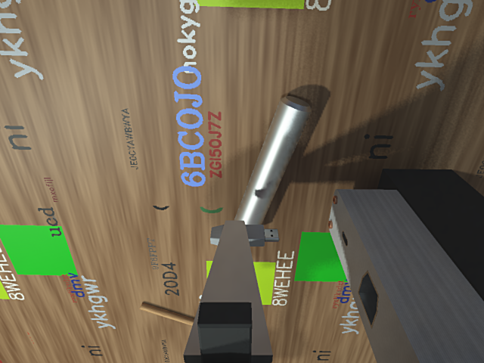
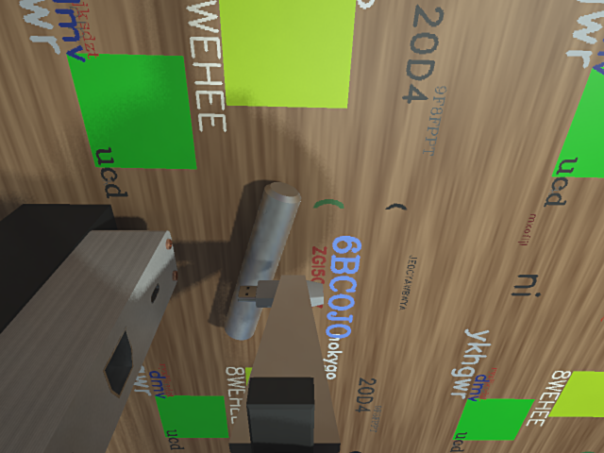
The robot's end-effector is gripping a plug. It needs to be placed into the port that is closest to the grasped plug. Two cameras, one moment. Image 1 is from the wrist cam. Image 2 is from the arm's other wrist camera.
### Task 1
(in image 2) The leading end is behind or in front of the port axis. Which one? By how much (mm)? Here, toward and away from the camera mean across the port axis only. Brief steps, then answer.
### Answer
Image 2: leading end at (239, 293), port at (155, 293)
Image 1: leading end at (278, 235), port at (344, 238)
Let g be the gap along the axis, d the offset away from image 2's camera, and s the offset downward in image 2
s ≈ 0.0 mm
In image 2 it looks 30.7 mm out along the axis: 0.94 g + 0.33 d = 30.7
In image 1 it looks -1.1 mm across the axis (down is positive): -0.99 d - 0.15 s = -1.1
Solving: g = 32.3 mm, d = 1.1 mm
Answer: behind, 1.1 mm
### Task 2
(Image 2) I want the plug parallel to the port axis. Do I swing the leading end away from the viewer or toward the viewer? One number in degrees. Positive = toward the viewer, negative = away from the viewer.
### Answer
1
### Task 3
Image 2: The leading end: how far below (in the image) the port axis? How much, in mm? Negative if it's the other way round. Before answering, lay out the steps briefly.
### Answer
Leading end at (239, 293), port at (155, 293)
Gap along the axis ≈ 32.2 mm
Pushed straight in, it lands at (156, 293)
Its miss has a component of 0.1 px toward the bottom of the picture
Scale that way ≈ 2.62 px/mm
Offset = 0.1 / 2.62 = 0.0 mm
Answer: 0.0
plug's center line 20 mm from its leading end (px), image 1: (237, 235)
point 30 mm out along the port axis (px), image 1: (283, 237)
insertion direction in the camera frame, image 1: [1.00, 0.01, 0.00]
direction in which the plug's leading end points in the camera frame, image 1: [1.00, 0.00, 0.00]
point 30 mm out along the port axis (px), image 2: (233, 293)
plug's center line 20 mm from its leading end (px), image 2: (290, 293)
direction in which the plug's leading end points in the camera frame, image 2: [-1.00, 0.00, 0.00]
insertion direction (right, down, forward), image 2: [-1.00, -0.01, -0.01]
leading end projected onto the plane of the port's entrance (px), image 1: (344, 236)
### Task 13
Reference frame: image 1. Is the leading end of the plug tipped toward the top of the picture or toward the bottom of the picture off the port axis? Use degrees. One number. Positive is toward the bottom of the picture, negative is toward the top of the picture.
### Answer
-1
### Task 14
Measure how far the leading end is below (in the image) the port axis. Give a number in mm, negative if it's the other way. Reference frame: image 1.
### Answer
-1.1
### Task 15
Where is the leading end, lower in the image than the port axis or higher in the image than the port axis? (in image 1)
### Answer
higher
